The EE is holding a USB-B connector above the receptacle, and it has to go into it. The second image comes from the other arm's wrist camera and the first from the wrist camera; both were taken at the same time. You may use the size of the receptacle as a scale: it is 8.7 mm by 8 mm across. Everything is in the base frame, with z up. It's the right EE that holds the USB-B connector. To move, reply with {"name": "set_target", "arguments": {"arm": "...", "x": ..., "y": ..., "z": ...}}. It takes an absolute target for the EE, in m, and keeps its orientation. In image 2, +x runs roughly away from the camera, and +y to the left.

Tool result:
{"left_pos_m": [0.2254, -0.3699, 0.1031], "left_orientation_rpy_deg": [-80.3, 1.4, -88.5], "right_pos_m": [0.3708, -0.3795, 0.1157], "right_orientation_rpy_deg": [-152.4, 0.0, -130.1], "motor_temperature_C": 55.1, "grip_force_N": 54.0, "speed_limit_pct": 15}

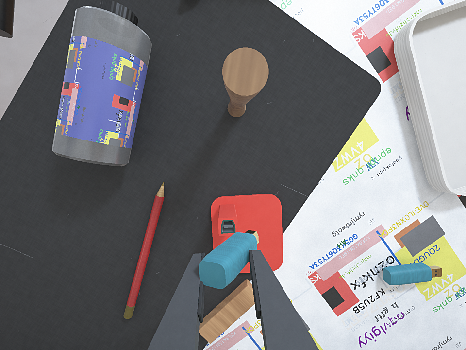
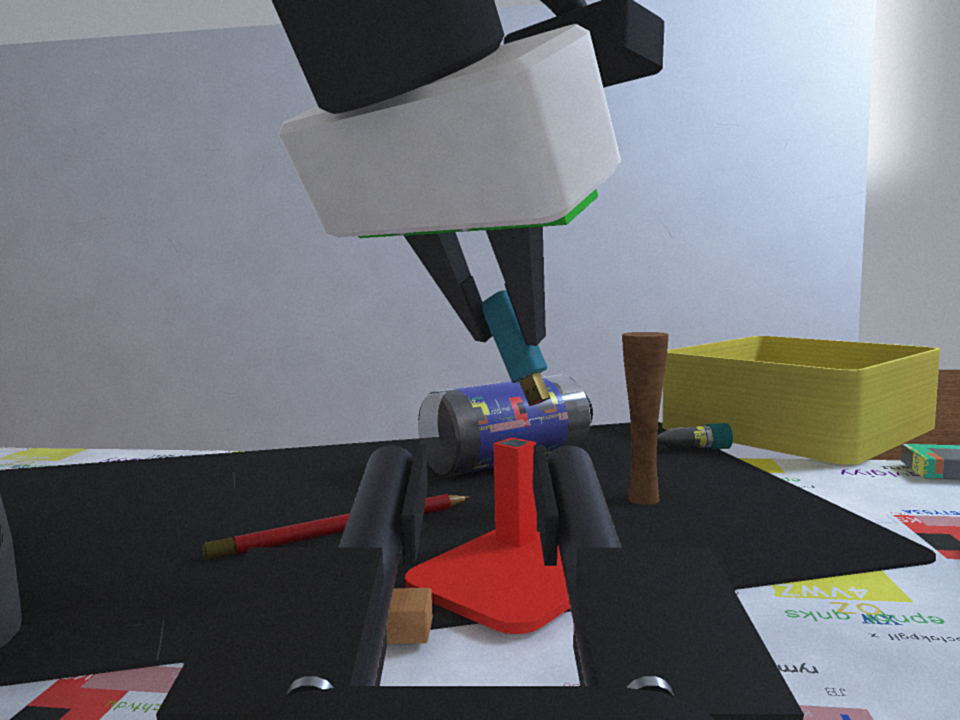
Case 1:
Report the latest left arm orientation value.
[-80.3, 1.4, -88.5]

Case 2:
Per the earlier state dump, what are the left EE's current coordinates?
[0.2254, -0.3699, 0.1031]

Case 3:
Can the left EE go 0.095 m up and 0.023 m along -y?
{"name": "set_target", "arguments": {"arm": "left", "x": 0.2254, "y": -0.3929, "z": 0.1981}}
